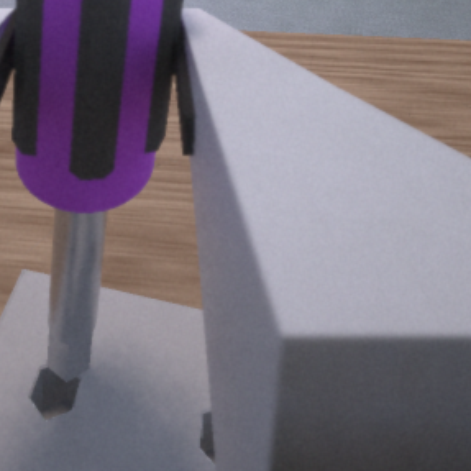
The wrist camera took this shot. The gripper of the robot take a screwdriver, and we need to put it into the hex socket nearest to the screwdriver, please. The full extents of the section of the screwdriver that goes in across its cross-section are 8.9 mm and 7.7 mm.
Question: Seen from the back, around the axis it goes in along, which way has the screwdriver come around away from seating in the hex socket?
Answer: Counterclockwise

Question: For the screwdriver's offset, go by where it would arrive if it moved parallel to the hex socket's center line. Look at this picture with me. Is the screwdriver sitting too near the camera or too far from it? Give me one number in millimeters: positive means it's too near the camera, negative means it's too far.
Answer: -1.1 mm

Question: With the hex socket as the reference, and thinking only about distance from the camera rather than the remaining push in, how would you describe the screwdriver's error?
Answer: Further from the camera than the target

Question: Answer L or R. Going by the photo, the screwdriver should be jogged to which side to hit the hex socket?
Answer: L

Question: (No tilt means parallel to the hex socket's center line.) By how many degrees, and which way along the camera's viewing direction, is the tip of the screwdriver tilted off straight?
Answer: 3° away from the camera

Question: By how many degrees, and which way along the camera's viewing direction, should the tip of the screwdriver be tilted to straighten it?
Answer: 3° toward the camera

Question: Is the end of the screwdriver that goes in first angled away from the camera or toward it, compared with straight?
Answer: away

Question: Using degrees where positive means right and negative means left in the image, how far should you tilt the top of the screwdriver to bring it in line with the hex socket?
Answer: -6°
